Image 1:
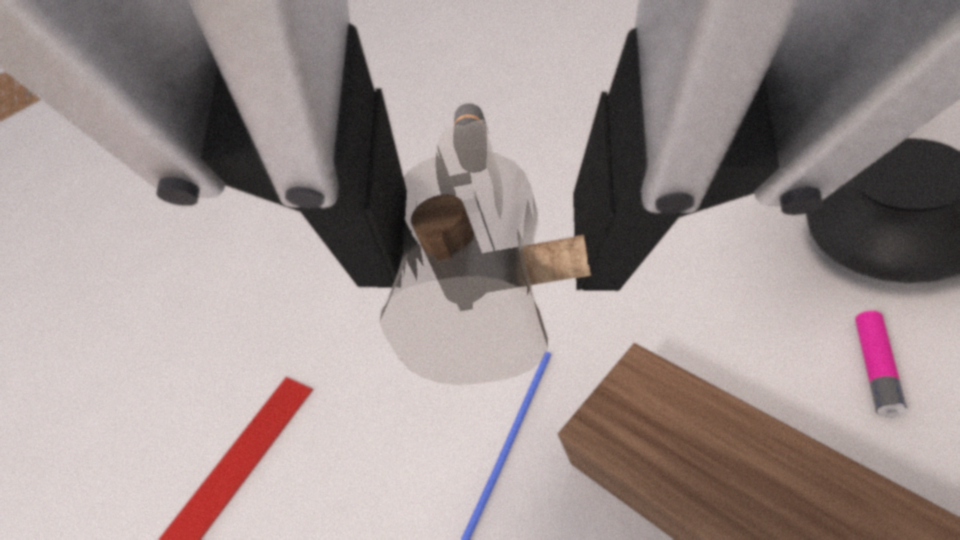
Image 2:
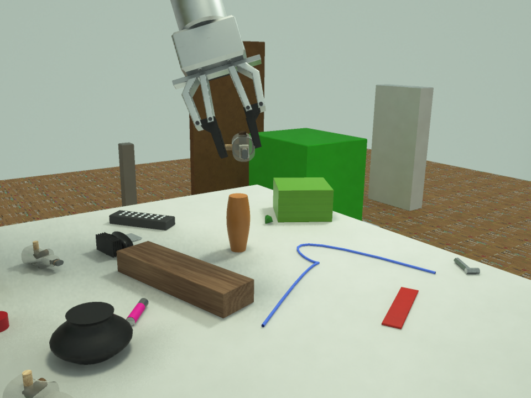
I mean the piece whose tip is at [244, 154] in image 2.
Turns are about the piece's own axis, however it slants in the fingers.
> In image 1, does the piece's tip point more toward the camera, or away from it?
away
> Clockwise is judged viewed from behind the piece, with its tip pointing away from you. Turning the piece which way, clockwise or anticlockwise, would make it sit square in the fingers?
clockwise
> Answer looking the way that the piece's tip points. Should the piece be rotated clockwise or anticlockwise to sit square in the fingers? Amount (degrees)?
clockwise, 15°
